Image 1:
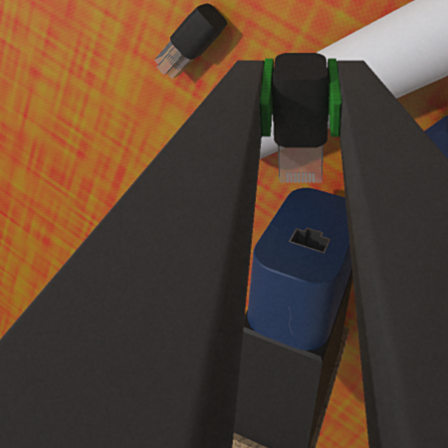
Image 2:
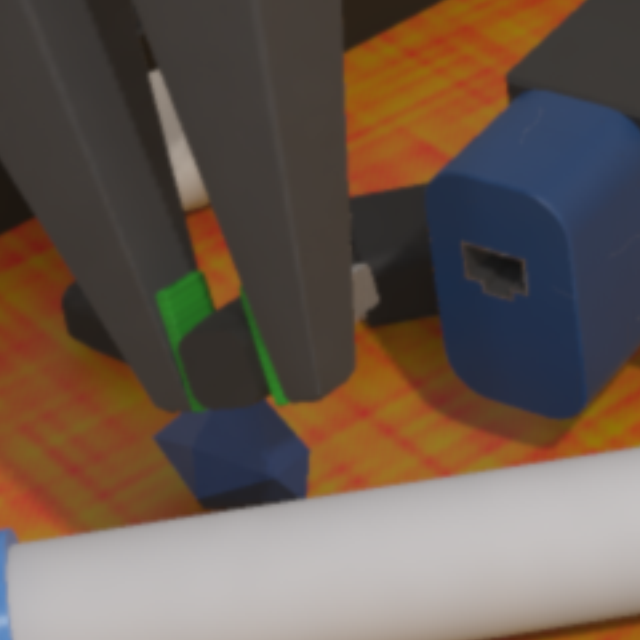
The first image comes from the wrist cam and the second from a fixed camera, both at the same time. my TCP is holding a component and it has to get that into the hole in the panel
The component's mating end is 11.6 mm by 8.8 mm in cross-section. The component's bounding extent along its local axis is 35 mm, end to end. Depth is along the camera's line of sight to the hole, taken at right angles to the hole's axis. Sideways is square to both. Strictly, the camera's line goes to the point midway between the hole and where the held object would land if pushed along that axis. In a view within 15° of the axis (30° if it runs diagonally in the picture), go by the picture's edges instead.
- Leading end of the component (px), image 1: (300, 174)
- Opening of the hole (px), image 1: (309, 240)
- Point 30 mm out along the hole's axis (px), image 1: (320, 166)
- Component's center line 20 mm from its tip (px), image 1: (300, 116)
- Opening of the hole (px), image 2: (495, 268)
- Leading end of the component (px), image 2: (345, 284)
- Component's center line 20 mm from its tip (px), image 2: (274, 332)
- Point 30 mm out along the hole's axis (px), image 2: (399, 365)
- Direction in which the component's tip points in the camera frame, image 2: [0.40, -0.35, 0.85]
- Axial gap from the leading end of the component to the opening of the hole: 40.5 mm
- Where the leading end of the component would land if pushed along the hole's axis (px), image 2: (481, 154)
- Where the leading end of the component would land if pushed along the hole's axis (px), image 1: (286, 288)
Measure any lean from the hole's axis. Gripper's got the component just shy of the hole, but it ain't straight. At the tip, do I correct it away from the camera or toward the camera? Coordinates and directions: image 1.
Toward
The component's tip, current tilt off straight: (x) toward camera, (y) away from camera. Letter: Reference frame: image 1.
y
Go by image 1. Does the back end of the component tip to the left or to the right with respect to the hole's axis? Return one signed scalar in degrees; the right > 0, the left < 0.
-5.1
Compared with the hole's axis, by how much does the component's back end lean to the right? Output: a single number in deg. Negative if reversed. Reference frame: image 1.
-5.1
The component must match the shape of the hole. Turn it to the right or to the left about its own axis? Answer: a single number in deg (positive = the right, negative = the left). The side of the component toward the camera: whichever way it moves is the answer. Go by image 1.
-19.4
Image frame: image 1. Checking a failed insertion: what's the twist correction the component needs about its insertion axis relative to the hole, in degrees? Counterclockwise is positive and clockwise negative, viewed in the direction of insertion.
-19.4°
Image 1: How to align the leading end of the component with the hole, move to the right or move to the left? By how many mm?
Right, 5.5 mm
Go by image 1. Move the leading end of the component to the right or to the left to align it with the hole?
Right
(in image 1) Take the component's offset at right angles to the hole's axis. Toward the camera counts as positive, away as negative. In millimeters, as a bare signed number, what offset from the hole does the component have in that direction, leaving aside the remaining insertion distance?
23.5
